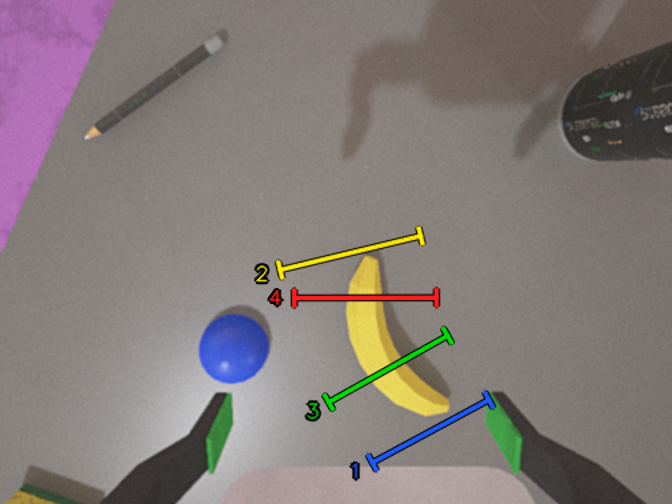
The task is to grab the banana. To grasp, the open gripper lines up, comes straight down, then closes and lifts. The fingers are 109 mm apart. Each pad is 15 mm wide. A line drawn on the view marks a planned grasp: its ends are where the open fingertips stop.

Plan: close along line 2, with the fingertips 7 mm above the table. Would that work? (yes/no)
no
